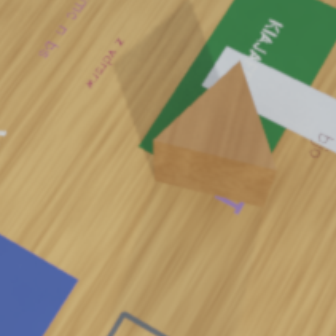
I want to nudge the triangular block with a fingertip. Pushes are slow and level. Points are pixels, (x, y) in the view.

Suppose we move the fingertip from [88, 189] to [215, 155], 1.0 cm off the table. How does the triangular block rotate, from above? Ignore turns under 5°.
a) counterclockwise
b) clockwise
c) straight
c
